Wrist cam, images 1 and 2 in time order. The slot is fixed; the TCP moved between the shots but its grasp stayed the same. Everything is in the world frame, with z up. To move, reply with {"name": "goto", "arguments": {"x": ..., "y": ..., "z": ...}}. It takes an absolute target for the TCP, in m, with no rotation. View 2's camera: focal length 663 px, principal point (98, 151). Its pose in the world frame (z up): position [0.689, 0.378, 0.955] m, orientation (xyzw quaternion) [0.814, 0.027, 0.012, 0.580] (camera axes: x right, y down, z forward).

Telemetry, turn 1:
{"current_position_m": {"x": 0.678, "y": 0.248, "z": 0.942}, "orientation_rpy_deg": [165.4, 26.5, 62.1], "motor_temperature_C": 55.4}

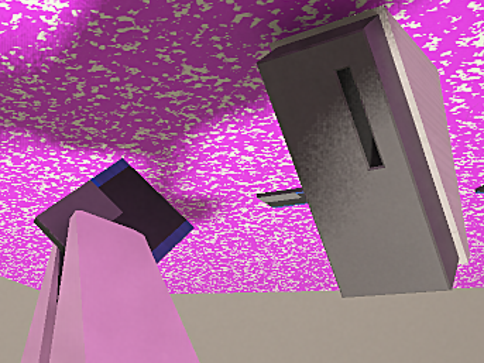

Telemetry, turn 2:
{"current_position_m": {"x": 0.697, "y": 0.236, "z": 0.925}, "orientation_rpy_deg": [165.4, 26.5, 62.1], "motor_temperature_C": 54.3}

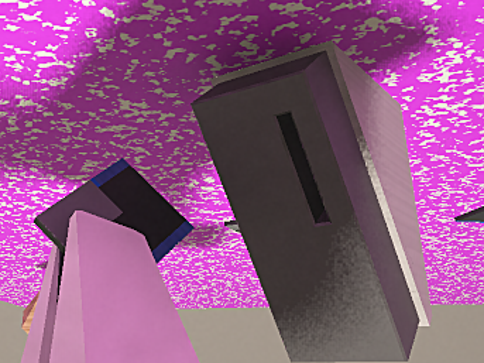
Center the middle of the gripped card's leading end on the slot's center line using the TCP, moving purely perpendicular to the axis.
{"name": "goto", "arguments": {"x": 0.723, "y": 0.260, "z": 0.927}}

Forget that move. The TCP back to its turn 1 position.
{"name": "goto", "arguments": {"x": 0.678, "y": 0.248, "z": 0.942}}
